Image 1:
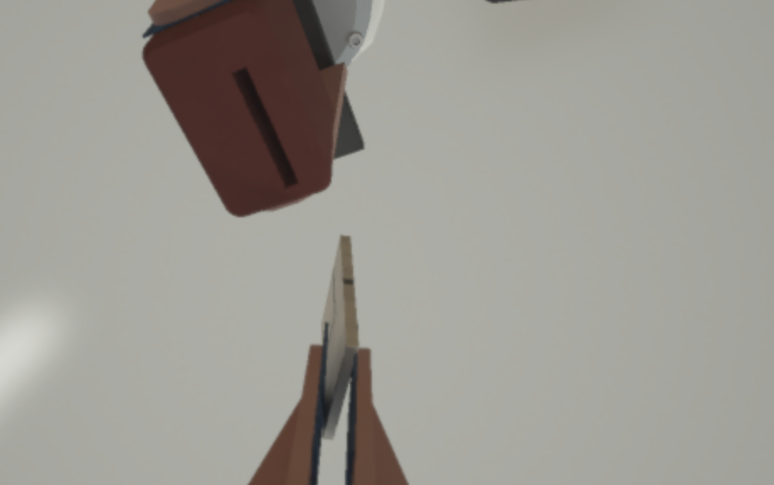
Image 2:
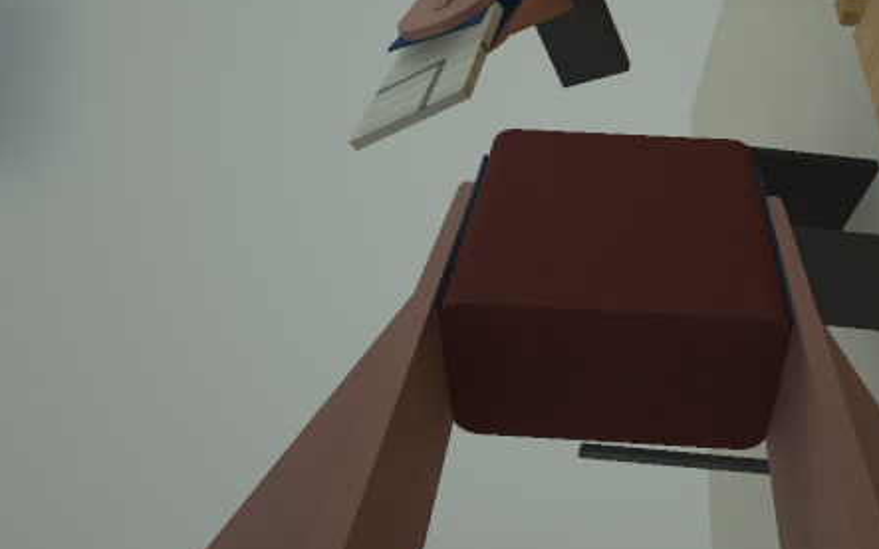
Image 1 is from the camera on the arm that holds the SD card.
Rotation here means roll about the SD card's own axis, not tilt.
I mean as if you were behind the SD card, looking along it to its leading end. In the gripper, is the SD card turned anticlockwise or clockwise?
clockwise
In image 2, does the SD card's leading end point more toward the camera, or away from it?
toward
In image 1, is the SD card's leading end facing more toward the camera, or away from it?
away
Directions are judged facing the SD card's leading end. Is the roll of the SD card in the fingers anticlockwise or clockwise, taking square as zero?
anticlockwise
